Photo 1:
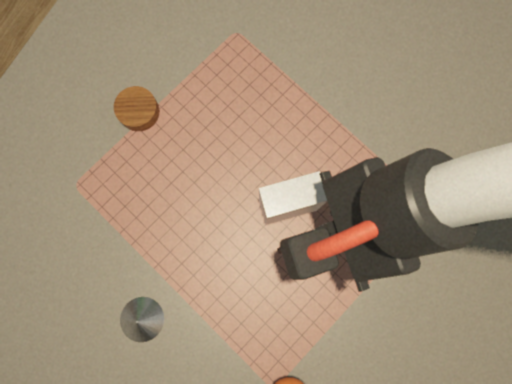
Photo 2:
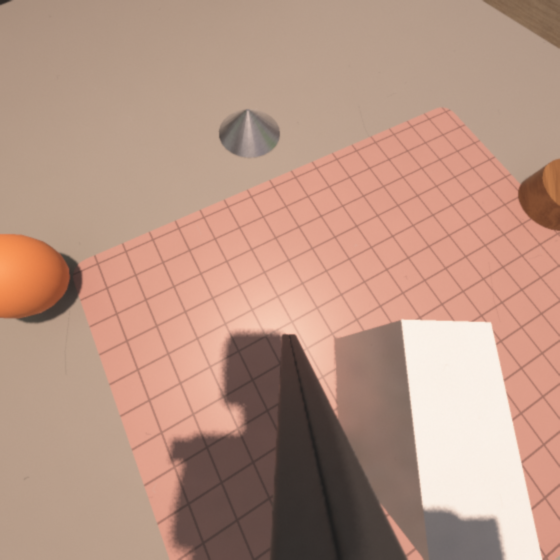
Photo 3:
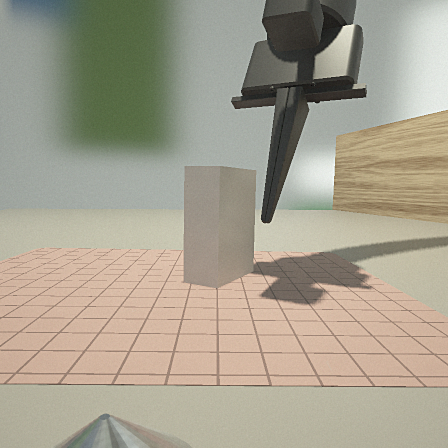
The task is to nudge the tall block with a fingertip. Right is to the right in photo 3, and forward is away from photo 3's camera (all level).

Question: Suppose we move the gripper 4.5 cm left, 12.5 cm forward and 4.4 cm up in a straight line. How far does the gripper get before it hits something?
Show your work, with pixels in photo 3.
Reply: Path of the gripper's tip: (265, 222) to (211, 168)
Height above the table: 5.4 cm to 9.7 cm
After 4.5 cm, a finger hits the tall block at (248, 169).
Answer: About 4.5 cm
